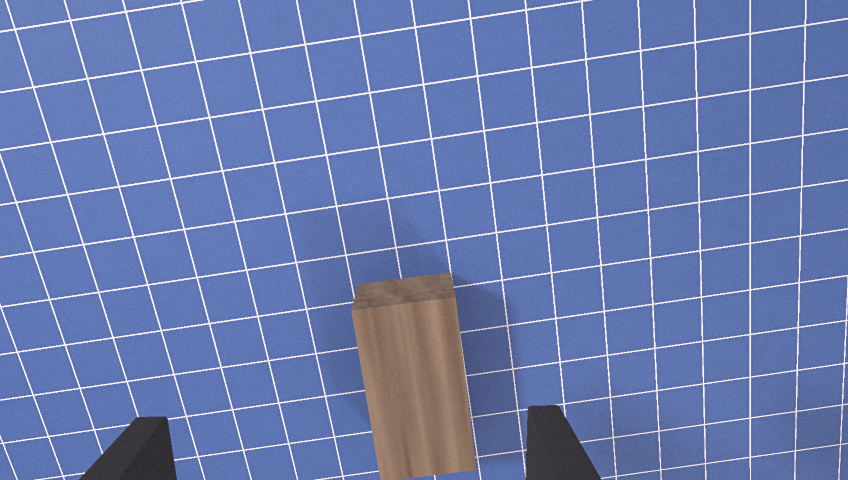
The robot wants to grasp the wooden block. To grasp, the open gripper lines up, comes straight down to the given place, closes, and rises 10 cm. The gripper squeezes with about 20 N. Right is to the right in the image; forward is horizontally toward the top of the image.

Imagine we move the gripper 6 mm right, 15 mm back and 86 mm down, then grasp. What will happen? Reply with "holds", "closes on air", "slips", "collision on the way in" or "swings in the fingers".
holds
